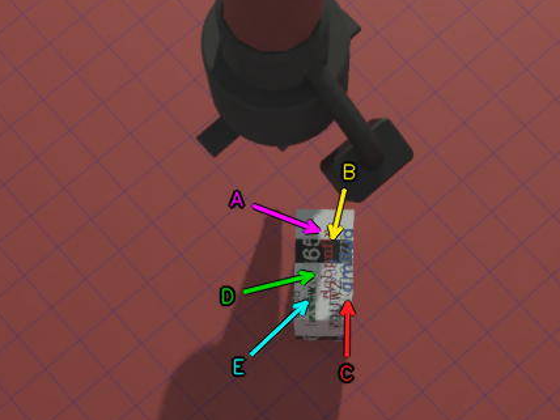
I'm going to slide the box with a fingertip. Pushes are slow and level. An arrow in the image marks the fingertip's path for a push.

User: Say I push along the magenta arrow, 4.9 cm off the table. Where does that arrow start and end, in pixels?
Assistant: From [254, 206] to [317, 230]

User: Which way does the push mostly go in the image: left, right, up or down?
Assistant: right

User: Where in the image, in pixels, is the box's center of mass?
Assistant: [323, 277]

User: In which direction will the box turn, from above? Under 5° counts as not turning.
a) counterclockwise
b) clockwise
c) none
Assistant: b
